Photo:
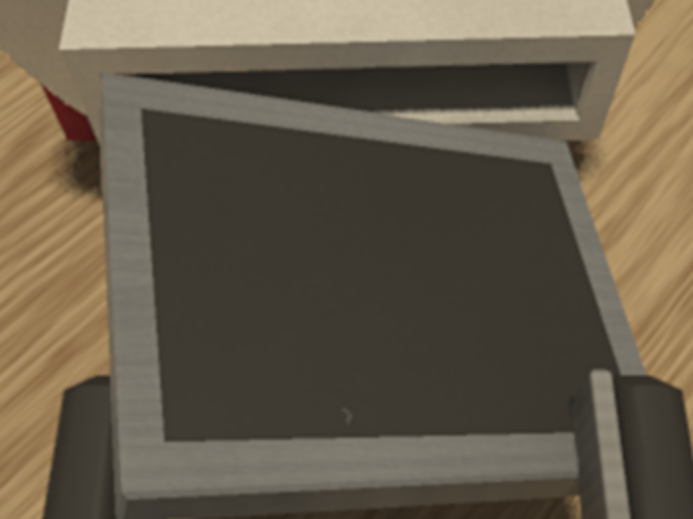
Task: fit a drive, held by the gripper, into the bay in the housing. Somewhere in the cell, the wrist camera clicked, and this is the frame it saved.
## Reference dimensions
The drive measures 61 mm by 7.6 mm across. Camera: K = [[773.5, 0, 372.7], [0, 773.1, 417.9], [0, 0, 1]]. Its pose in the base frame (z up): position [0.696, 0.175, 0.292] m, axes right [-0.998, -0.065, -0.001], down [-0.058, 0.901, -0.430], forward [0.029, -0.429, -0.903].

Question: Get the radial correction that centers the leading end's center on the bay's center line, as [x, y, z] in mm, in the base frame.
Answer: [0.0, 0.0, 0.0]

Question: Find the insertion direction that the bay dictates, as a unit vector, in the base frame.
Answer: [0.10, -0.99, 0.00]

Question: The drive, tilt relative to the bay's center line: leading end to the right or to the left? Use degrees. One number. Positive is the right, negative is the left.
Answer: -8

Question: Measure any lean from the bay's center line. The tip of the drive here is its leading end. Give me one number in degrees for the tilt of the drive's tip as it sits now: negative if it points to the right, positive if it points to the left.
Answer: +8°

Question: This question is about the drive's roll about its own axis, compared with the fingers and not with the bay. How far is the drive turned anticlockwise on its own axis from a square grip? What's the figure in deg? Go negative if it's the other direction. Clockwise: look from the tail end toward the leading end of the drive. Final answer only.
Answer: -20

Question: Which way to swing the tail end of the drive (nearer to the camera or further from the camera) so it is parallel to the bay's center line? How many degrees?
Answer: 2° nearer

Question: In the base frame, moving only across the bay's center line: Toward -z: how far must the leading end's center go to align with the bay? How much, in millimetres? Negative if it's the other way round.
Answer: 0.0

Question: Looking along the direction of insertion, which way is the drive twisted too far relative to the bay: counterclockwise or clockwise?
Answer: clockwise
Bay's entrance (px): (350, 97)
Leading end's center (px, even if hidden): (351, 130)
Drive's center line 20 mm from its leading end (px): (378, 258)
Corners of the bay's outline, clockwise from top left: (105, 77), (591, 64), (576, 116), (125, 128)
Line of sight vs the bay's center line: 42°
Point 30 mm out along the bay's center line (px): (356, 286)
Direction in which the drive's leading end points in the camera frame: [-0.17, -0.91, 0.39]
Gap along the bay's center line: 5.8 mm
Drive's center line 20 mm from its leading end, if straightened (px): (355, 256)
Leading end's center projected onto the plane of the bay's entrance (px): (350, 97)
